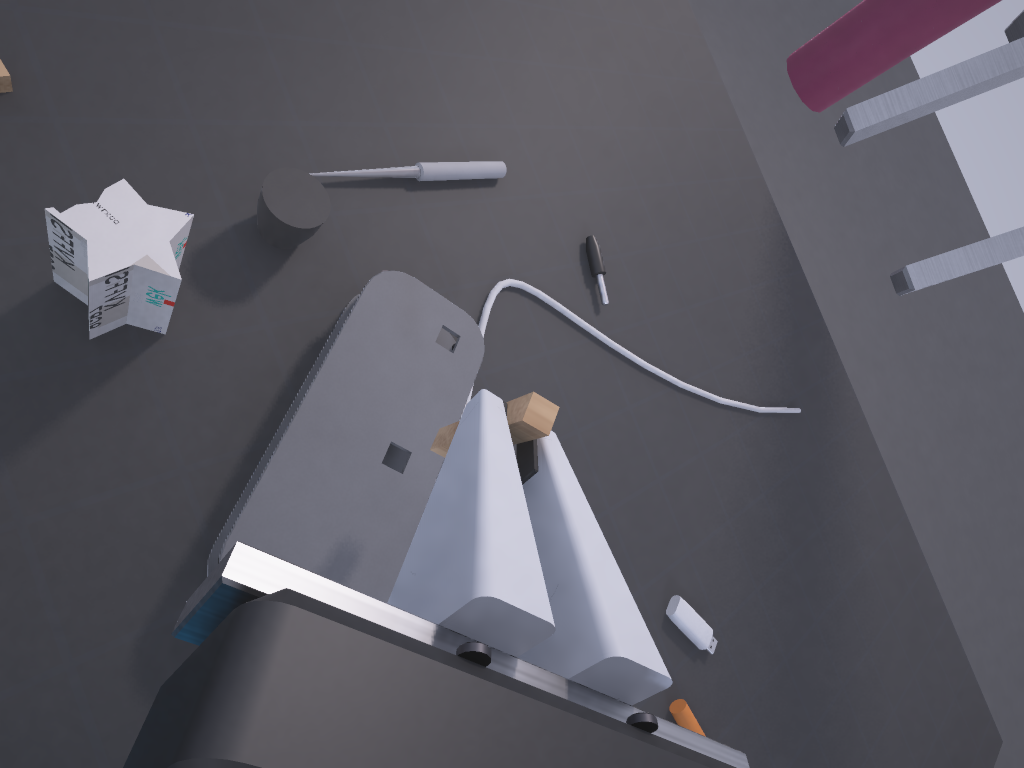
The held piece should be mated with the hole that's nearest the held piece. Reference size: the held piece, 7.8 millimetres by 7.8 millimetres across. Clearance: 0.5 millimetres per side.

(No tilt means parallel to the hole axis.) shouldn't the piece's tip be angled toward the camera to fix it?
yes
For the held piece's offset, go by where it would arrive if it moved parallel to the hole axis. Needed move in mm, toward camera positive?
4.1 mm
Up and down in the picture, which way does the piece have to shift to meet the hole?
Up
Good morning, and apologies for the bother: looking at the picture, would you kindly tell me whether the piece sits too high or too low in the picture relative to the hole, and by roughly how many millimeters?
Too low, by 1.8 mm
